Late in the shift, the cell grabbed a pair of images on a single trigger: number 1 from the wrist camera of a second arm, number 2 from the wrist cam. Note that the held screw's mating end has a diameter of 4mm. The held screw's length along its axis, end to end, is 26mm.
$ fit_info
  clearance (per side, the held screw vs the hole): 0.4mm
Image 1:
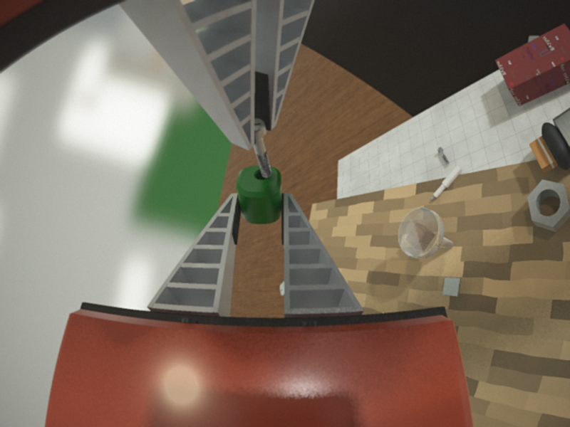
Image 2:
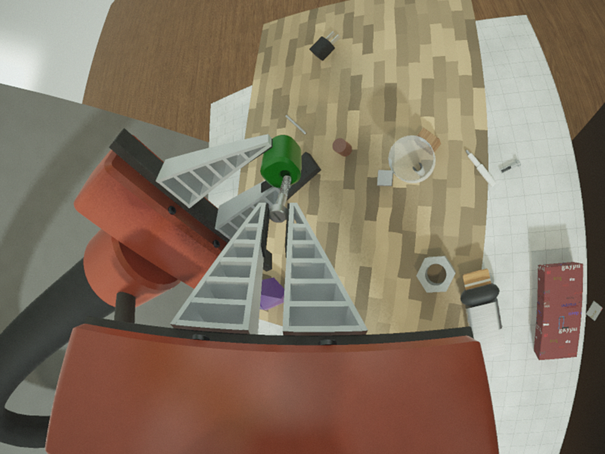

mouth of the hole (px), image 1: x=261, y=174
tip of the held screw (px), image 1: x=266, y=174
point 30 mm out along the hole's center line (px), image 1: x=255, y=112
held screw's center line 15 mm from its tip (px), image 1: x=259, y=147
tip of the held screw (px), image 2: x=287, y=178
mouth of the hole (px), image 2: x=285, y=175
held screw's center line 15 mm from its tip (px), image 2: x=281, y=199
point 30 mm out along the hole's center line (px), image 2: x=281, y=223
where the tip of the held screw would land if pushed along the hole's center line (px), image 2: x=287, y=178
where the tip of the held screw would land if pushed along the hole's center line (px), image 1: x=266, y=174
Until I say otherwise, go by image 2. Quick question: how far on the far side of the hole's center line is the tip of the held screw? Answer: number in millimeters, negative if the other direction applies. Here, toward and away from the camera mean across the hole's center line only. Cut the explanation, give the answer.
1.8
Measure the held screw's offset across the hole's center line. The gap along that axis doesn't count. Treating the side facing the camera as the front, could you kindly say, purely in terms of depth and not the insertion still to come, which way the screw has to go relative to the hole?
Toward the front
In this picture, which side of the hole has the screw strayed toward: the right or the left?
It has strayed toward the right.
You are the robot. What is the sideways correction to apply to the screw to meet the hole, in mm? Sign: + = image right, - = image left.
-1.2 mm
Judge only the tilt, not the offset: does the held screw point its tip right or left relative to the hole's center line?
right
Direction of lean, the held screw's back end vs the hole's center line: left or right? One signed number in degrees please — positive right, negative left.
-7
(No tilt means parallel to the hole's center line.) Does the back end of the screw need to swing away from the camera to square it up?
Yes
